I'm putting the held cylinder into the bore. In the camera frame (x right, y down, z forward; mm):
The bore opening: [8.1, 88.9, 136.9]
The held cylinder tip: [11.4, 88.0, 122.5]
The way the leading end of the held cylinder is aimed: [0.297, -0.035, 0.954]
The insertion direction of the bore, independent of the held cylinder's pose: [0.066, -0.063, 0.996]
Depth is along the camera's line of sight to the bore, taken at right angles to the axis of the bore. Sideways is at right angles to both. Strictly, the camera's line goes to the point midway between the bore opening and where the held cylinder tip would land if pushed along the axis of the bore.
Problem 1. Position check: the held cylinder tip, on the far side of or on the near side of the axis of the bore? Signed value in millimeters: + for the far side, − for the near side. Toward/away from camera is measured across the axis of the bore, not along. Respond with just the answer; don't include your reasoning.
-1.8
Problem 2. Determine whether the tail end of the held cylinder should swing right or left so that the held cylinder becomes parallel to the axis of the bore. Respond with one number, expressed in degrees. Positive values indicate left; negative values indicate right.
-13
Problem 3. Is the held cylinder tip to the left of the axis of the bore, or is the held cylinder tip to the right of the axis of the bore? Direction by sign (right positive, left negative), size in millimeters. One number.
4.3
